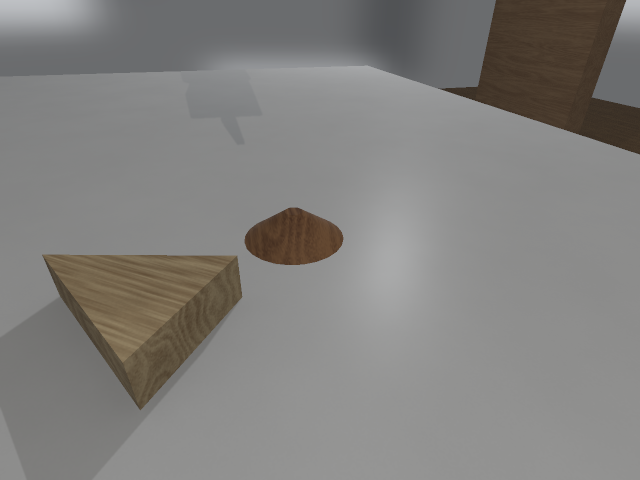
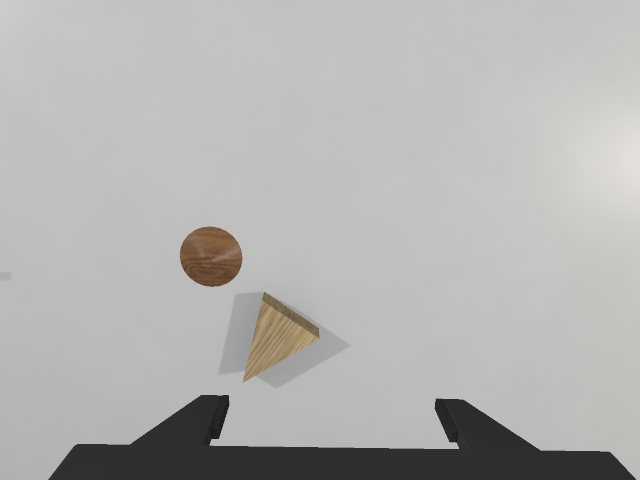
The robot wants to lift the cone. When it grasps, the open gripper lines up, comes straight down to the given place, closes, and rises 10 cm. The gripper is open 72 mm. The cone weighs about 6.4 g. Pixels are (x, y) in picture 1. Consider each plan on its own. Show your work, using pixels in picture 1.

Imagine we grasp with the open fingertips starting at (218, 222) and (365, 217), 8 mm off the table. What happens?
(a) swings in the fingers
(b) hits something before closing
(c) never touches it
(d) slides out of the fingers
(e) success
Way in: clear.
The fingers overlap it by 6 mm from their tips.
They meet a corner or a slope.
That's too steep for friction to hold.
Answer: d

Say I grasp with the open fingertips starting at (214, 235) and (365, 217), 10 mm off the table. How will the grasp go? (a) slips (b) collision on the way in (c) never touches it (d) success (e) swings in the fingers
Way in: clear.
The fingers overlap it by 5 mm from their tips.
They meet a corner or a slope.
That's too steep for friction to hold.
Answer: a
